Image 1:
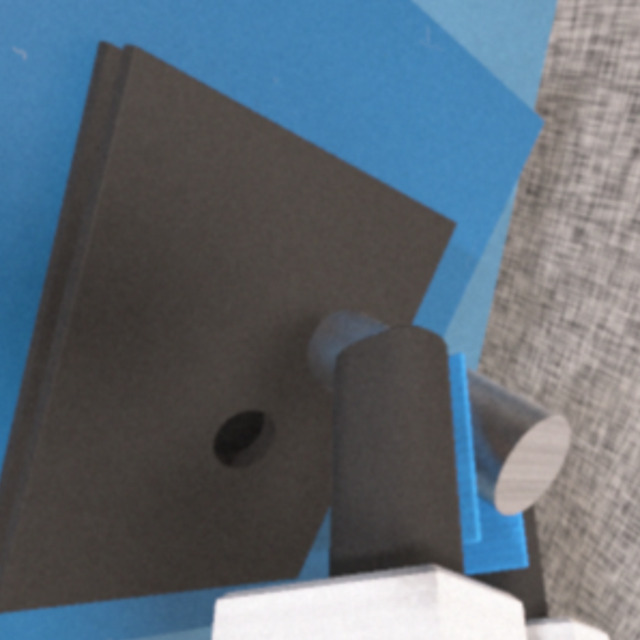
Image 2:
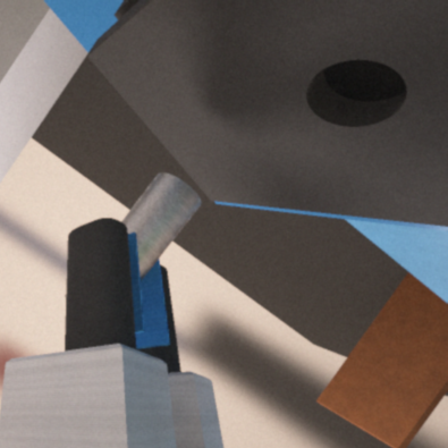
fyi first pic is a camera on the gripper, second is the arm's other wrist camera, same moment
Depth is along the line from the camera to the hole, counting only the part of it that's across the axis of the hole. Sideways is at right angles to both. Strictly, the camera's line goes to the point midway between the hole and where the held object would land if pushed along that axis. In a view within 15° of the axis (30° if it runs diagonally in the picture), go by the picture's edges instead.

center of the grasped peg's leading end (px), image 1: (341, 349)
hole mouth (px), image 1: (245, 439)
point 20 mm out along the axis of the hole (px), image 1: (278, 479)
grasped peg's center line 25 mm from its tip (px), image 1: (415, 394)
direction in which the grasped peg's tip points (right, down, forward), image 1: [-0.61, -0.45, 0.65]
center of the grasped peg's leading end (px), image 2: (178, 190)
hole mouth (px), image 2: (351, 96)
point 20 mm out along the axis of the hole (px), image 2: (301, 168)
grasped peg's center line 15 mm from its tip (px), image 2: (152, 224)
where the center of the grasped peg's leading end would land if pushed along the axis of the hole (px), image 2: (222, 127)
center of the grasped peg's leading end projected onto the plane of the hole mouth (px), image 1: (286, 308)

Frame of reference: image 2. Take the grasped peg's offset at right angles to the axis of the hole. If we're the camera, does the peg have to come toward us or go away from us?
toward us

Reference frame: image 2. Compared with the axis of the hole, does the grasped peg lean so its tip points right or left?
right

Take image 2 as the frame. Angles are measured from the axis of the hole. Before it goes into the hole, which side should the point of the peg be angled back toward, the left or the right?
It should be angled back toward the left.

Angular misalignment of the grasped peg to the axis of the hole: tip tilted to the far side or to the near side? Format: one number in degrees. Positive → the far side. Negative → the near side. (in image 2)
-1

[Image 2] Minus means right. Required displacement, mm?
-24 mm

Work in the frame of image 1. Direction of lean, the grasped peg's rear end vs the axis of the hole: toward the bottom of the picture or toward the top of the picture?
up

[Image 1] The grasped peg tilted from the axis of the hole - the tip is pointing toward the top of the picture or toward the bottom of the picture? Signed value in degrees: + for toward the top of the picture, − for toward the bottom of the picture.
-3
